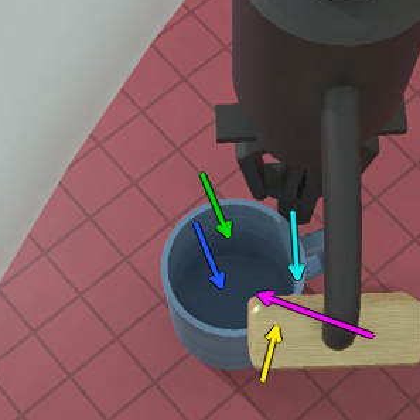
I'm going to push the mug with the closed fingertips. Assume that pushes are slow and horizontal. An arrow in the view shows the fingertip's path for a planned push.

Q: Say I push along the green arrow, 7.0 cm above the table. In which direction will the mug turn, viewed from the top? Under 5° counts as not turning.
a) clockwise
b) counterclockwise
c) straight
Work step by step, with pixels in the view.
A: The push goes from (202, 174) to (228, 235).
In the view, it goes mostly down.
The center of mass is at (242, 289). Projected to the push's height, it's at (243, 271).
The push's line passes through the center of mass.
Pushing down, through the center of mass, slides it with almost no turn.
Answer: c
